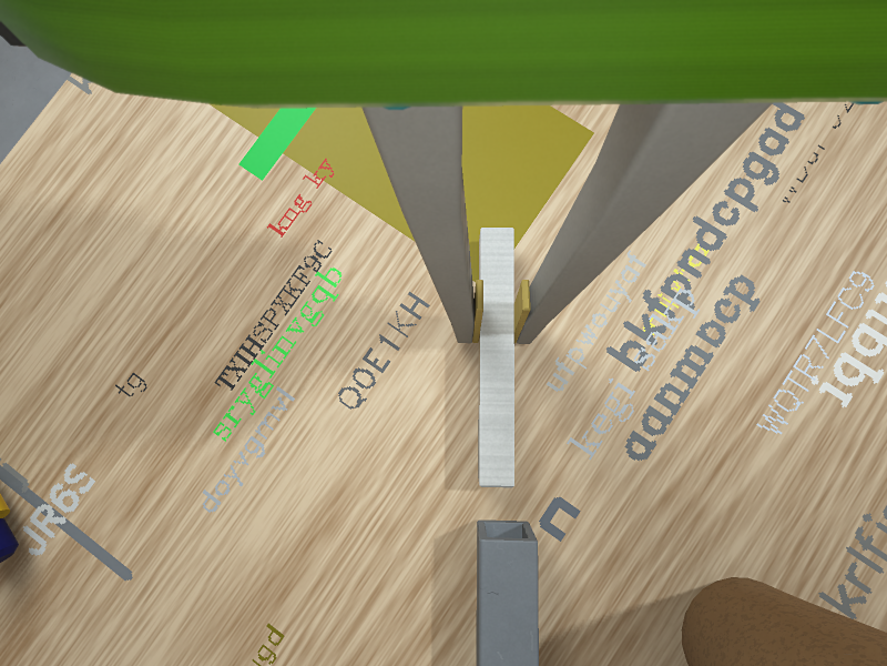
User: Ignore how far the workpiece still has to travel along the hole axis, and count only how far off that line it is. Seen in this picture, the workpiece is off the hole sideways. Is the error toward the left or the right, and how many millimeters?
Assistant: Toward the left, 3.3 mm
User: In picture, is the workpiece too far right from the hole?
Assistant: No
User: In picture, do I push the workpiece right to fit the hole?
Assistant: Yes
